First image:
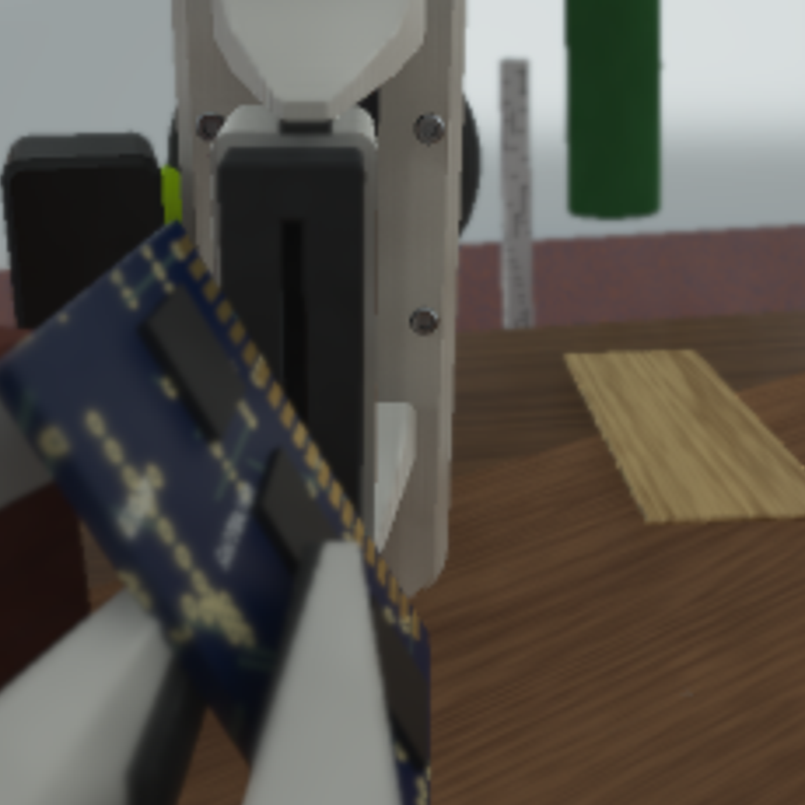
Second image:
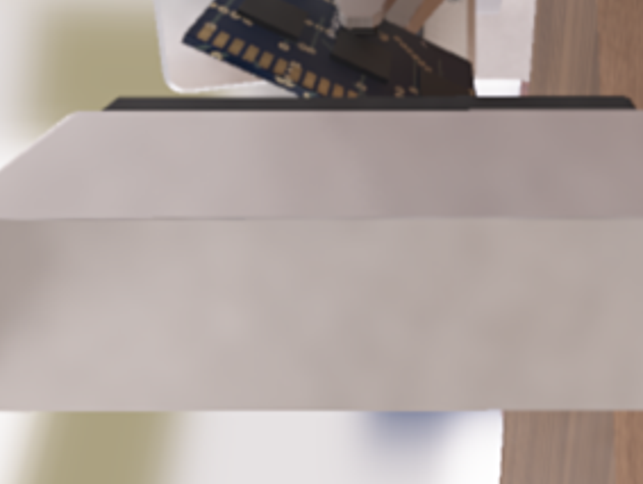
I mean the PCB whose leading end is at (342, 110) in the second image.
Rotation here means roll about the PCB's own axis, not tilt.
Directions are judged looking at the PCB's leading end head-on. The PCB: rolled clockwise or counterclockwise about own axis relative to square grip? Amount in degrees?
clockwise, 29°
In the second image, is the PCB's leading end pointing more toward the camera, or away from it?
toward
